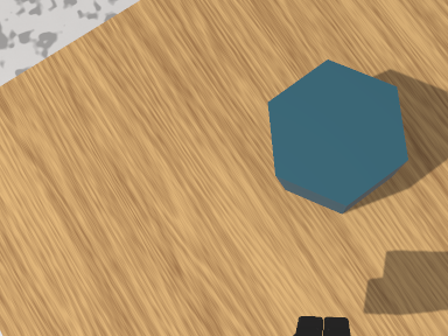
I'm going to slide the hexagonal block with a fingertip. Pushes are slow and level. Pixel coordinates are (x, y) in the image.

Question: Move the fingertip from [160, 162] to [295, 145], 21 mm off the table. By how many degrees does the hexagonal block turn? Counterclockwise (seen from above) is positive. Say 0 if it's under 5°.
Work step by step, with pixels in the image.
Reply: In the image, it goes mostly right.
The center of mass is at [335, 143].
The push's line passes through the center of mass.
Pushing right, through the center of mass, slides it with almost no turn.
Answer: 0
